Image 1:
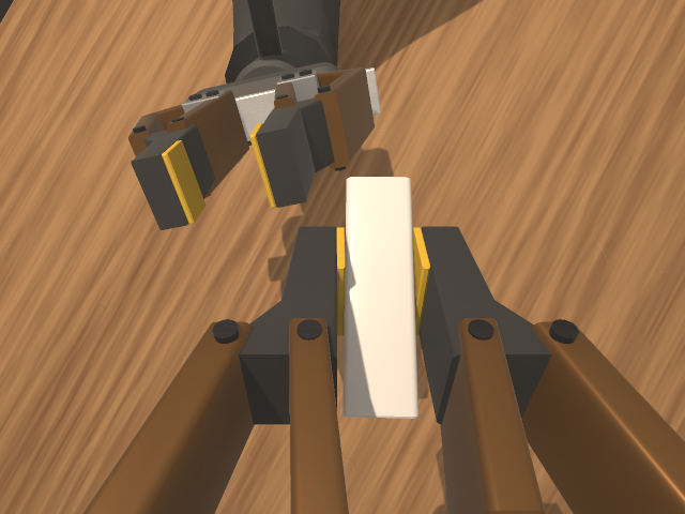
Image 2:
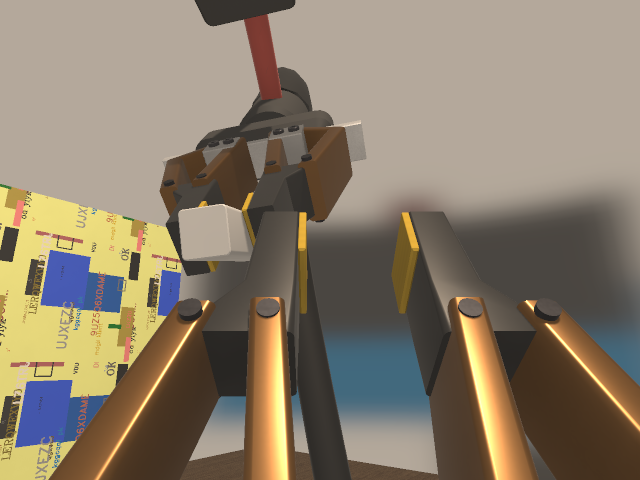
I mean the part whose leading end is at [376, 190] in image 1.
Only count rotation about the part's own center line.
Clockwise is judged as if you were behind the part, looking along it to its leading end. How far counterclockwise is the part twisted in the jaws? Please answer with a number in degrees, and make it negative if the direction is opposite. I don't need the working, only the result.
2
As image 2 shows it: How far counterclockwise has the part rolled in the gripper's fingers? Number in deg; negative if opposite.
-2
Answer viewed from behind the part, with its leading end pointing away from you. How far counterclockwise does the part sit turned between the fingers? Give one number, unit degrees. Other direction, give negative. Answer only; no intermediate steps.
2
